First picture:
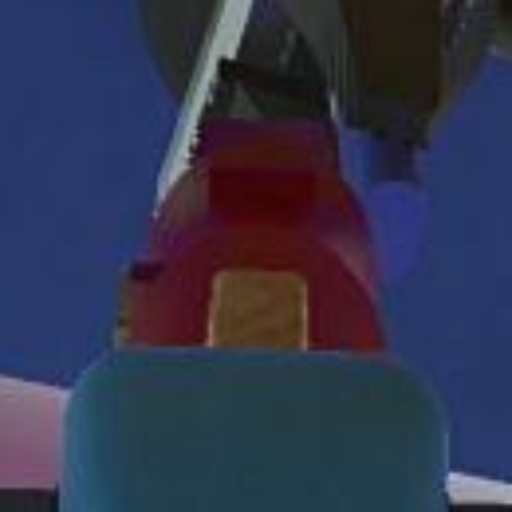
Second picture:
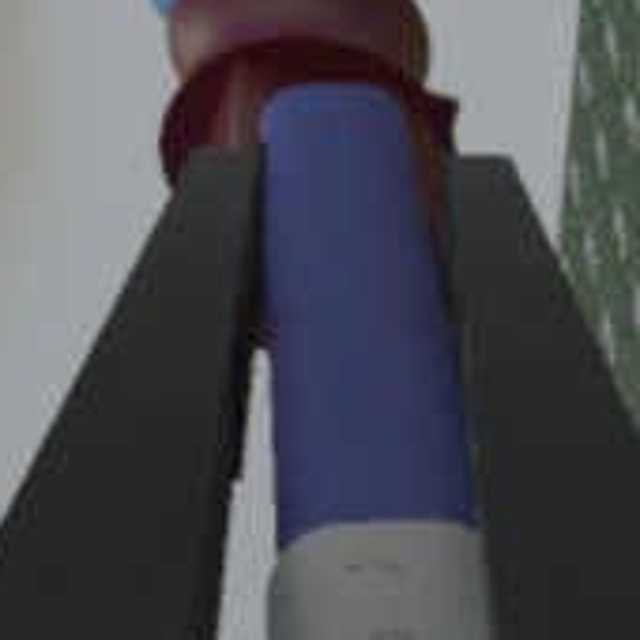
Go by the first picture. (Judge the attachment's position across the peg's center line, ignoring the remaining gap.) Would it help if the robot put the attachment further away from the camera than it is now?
Yes

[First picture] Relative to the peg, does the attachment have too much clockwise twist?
No.

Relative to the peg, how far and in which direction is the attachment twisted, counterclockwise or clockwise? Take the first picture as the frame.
It's twisted 16° counterclockwise.

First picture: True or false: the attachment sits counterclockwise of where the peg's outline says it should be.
True.

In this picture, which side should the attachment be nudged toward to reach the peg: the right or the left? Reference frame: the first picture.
It should be nudged toward the right.

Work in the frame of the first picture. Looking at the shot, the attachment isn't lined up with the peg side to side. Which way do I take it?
Right

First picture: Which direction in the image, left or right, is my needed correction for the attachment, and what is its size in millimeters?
Right, 13 mm
